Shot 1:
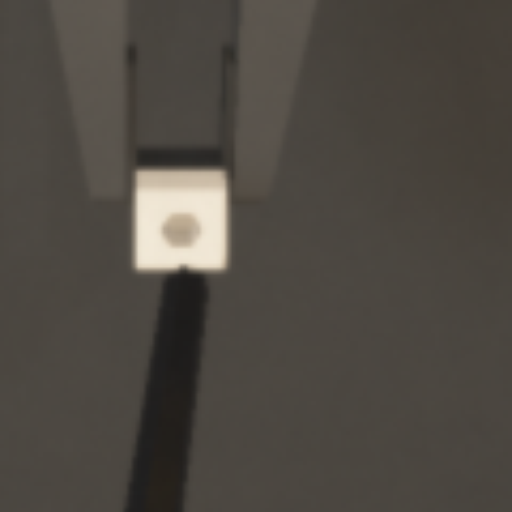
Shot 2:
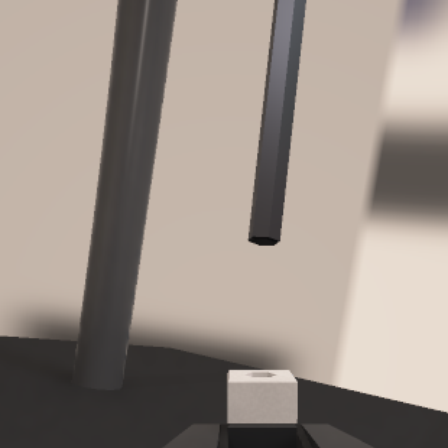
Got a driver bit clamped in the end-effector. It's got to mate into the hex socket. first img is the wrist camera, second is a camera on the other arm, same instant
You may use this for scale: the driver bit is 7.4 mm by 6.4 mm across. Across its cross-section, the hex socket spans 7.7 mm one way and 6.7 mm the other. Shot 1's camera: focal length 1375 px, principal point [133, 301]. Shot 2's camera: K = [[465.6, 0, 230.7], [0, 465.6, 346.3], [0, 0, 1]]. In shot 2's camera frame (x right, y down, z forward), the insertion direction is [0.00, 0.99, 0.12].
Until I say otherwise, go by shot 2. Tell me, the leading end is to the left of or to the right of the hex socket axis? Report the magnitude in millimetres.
0.4 mm right

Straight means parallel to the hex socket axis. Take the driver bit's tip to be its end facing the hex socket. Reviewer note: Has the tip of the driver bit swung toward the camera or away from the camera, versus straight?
The tip has swung 8° toward the camera.

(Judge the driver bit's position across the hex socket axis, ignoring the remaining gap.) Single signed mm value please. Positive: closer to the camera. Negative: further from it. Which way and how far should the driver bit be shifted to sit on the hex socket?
-4.2

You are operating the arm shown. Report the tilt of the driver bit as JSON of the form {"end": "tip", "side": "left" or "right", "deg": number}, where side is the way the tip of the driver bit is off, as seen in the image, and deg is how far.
{"end": "tip", "side": "left", "deg": 6}

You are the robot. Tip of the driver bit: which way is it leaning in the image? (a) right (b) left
b

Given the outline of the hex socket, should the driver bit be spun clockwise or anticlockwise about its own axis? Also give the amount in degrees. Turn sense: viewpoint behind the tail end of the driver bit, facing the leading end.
18° anticlockwise
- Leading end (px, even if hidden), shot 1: [187, 282]
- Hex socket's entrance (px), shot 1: [181, 230]
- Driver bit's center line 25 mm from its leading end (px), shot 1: [173, 378]
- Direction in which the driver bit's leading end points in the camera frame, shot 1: [0.11, -0.55, 0.83]
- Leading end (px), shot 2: [263, 242]
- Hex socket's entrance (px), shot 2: [260, 374]
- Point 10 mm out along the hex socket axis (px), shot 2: [261, 332]
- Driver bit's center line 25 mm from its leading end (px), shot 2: [275, 131]
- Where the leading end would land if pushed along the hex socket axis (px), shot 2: [262, 378]
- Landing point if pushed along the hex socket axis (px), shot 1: [180, 208]

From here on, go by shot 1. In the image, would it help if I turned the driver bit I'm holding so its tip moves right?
No
